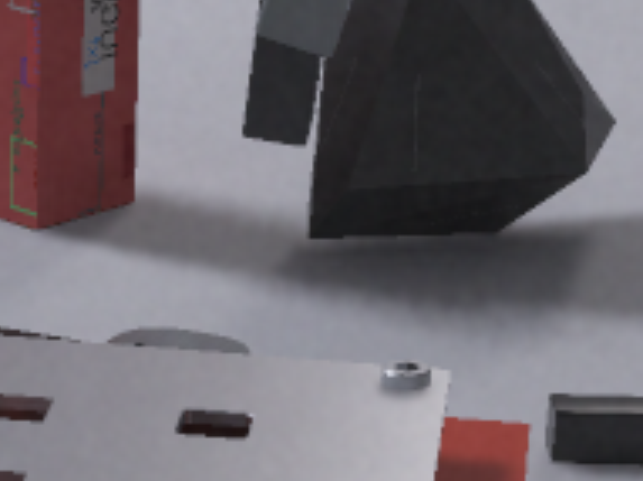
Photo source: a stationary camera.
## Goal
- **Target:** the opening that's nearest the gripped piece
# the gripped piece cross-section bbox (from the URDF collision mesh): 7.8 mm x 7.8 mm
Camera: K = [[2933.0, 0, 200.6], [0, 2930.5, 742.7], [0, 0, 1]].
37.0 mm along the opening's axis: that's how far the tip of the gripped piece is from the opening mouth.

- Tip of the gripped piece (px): [277, 128]
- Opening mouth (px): [214, 423]
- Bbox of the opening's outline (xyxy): [174, 408, 254, 439]
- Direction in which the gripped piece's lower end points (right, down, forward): [-0.11, 0.77, 0.63]
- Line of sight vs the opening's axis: 68.9°
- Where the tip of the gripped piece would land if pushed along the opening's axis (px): [263, 419]

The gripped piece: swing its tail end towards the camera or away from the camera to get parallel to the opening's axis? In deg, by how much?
Away, 11.6°

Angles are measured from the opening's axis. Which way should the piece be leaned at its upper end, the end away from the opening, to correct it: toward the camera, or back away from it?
Back away from it

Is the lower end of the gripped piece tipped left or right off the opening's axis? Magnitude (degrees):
Left, 4.8°

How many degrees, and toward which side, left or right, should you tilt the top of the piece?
4.8 degrees, left

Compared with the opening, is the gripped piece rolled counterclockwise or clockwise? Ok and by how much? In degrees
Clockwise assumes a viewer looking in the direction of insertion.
0.0°
